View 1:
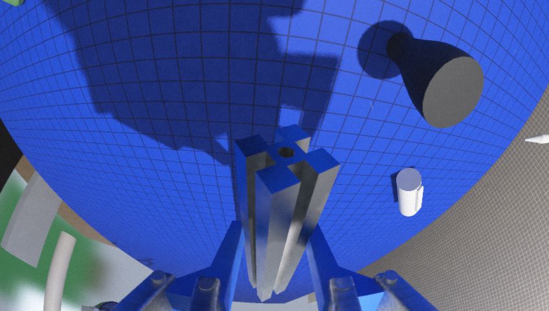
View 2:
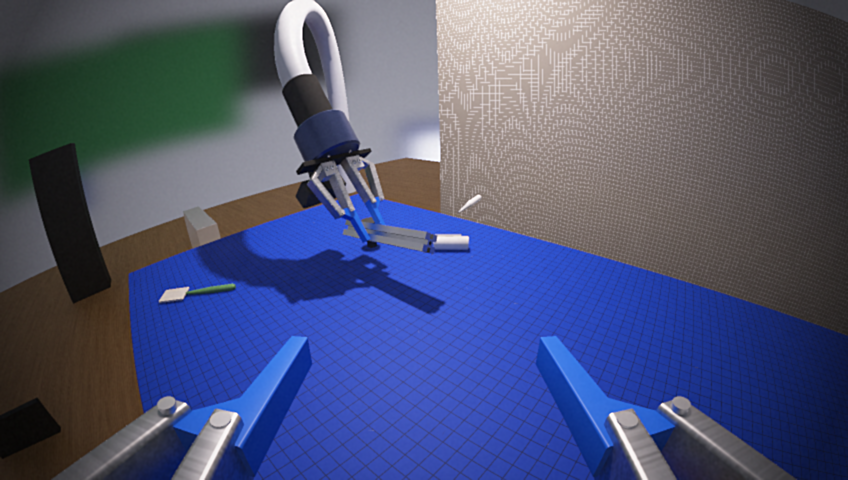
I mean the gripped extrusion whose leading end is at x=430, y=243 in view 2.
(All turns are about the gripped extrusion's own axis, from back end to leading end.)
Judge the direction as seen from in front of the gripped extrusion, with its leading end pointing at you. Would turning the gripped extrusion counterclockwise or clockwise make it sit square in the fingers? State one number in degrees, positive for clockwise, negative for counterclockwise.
-30
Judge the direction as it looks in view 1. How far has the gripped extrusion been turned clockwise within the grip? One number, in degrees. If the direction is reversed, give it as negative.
-30
